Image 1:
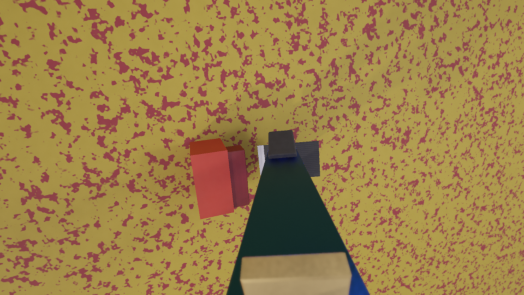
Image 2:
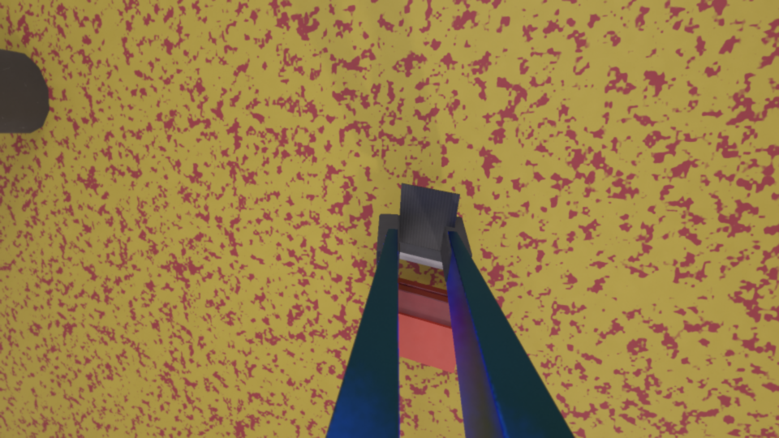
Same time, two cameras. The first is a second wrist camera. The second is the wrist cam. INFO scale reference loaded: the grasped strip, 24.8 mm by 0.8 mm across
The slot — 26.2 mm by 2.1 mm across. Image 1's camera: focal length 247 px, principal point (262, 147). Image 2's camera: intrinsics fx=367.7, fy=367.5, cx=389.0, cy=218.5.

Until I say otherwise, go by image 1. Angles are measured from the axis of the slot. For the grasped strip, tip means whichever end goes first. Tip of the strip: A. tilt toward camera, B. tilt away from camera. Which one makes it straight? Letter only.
A
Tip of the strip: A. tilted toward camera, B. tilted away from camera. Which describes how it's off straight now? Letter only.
B
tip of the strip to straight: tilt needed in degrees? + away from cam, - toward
-19°
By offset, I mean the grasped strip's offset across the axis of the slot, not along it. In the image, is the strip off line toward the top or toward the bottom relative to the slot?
Toward the top
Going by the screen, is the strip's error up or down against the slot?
The error is up on the screen.
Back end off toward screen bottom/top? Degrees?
Toward screen bottom, 5°
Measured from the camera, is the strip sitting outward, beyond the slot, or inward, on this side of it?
Outward
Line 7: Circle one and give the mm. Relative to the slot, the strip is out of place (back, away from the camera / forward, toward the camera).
Back, away from the camera, 1.5 mm
